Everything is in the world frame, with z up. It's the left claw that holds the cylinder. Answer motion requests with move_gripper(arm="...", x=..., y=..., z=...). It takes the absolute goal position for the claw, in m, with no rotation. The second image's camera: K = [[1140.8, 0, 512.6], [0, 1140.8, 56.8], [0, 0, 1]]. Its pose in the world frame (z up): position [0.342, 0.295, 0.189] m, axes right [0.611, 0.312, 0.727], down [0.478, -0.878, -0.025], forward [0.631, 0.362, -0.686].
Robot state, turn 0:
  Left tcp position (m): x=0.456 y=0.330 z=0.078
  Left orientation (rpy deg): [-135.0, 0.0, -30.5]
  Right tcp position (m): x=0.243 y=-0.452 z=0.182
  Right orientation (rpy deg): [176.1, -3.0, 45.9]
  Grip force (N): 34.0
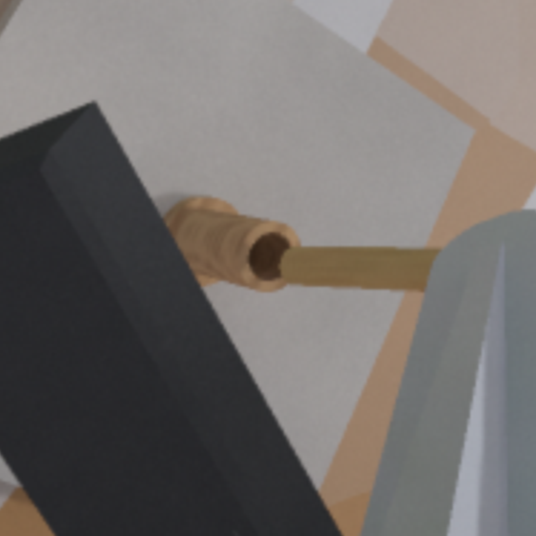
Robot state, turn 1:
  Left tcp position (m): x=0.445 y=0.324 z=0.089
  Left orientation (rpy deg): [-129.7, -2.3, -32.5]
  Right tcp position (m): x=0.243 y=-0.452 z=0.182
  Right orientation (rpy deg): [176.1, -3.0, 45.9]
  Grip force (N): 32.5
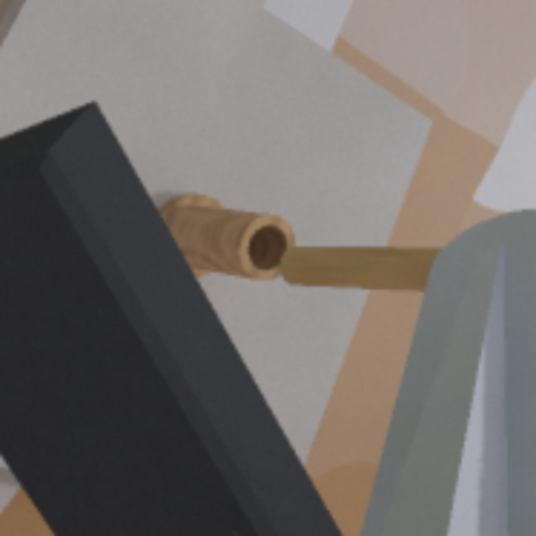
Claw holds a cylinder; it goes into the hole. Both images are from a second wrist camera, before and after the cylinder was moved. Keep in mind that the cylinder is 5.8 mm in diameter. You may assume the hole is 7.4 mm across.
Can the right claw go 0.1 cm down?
move_gripper(arm="right", x=0.243, y=-0.452, z=0.181)
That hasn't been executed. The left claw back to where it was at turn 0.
move_gripper(arm="left", x=0.456, y=0.330, z=0.078)
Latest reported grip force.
32.5 N
